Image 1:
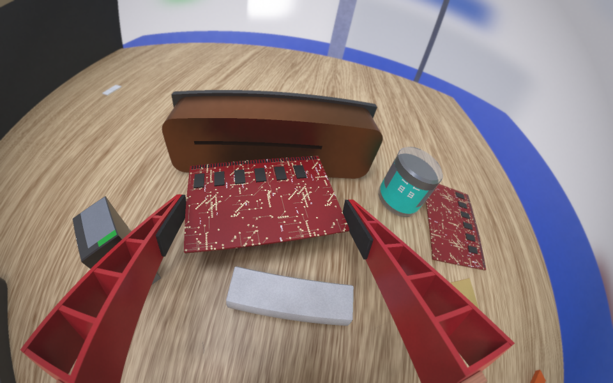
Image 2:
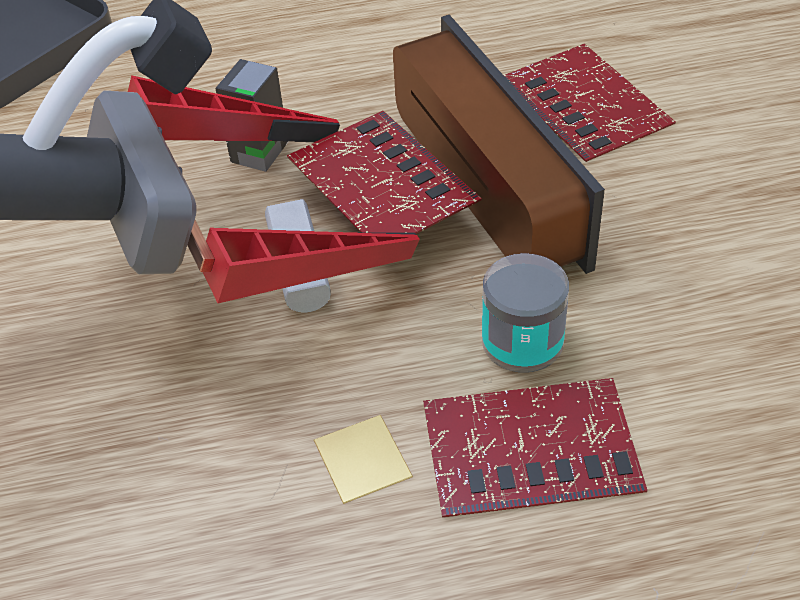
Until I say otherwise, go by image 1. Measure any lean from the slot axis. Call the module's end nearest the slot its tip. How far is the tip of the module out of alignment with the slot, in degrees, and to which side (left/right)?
10 degrees, left
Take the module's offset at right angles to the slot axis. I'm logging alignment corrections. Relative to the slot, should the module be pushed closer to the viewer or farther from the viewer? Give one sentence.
It should be pushed closer to the viewer.
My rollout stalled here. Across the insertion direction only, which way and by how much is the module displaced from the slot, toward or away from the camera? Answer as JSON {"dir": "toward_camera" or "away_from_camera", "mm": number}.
{"dir": "away_from_camera", "mm": 6.8}
